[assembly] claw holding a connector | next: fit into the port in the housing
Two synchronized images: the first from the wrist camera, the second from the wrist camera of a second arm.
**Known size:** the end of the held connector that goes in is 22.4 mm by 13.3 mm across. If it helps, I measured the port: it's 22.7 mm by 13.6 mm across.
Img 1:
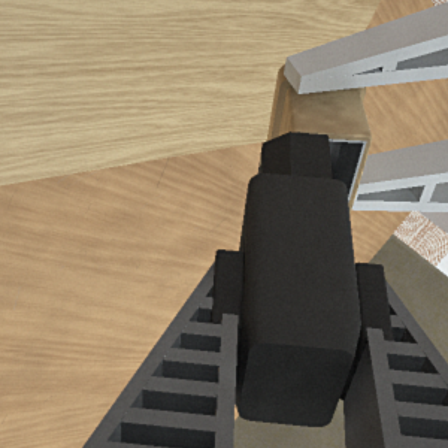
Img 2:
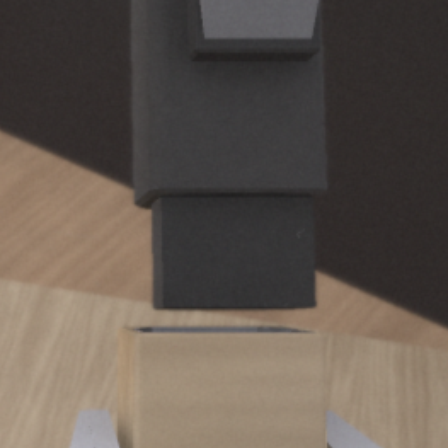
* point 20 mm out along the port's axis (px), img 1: (332, 244)

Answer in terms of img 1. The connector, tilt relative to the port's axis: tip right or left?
right

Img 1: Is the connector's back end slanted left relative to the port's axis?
yes
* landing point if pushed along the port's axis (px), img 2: (227, 326)
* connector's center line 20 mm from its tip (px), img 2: (224, 179)
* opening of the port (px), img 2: (215, 329)

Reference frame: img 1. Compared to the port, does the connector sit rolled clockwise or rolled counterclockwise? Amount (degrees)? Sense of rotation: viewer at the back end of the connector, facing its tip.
0.4° counterclockwise
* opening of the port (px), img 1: (321, 182)
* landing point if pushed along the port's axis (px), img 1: (287, 167)
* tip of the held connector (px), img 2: (227, 309)
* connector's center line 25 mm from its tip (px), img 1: (289, 253)

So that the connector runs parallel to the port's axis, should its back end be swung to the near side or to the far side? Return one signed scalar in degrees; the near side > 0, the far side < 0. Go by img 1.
-1.0

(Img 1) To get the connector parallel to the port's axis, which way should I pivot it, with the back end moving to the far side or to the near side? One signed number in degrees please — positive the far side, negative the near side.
+1.0
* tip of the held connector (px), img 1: (288, 174)
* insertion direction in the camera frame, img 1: [0.03, -0.74, 0.67]

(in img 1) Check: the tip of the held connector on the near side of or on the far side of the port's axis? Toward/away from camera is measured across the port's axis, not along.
near side

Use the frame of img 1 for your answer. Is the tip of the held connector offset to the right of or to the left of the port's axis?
left

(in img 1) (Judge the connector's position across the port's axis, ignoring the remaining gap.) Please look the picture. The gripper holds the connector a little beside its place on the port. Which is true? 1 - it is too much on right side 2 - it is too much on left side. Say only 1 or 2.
2

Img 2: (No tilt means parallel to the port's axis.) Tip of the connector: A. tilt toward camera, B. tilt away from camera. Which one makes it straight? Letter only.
B

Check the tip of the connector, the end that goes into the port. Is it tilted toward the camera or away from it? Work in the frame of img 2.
Toward the camera

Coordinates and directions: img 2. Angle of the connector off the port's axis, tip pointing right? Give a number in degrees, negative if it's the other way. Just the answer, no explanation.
+1.0
